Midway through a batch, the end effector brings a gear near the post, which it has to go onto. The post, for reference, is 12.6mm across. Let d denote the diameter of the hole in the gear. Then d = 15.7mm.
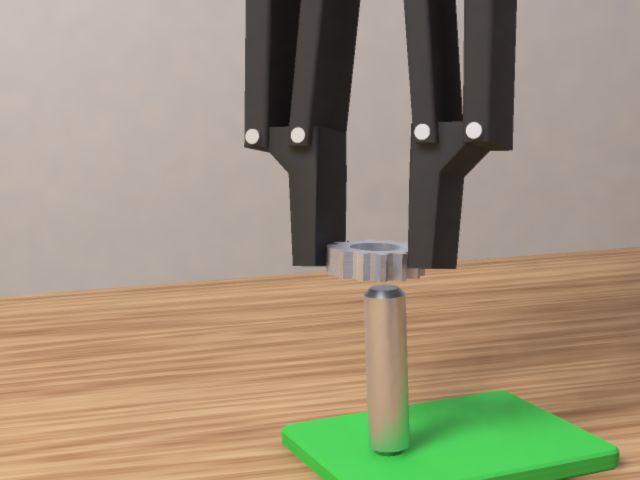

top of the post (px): x=384, y=287
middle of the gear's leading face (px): x=375, y=273
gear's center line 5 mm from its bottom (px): x=375, y=256
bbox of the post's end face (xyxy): [370, 284, 398, 290]
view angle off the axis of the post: 78°
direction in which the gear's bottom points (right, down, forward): [-0.02, 0.99, 0.15]
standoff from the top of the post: 4 mm
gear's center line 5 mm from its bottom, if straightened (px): x=374, y=256
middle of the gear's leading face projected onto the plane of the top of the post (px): x=375, y=285
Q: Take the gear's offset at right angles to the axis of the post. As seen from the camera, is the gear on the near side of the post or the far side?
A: far
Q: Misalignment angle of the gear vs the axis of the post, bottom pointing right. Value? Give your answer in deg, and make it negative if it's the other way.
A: -3
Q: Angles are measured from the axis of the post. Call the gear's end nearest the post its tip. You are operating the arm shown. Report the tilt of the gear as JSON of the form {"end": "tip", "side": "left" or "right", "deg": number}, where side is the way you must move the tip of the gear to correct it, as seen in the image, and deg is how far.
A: {"end": "tip", "side": "right", "deg": 3}
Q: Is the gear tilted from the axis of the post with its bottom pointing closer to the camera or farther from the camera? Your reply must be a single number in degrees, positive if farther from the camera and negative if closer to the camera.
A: -1
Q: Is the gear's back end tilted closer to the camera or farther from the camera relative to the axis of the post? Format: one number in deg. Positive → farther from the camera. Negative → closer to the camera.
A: +1
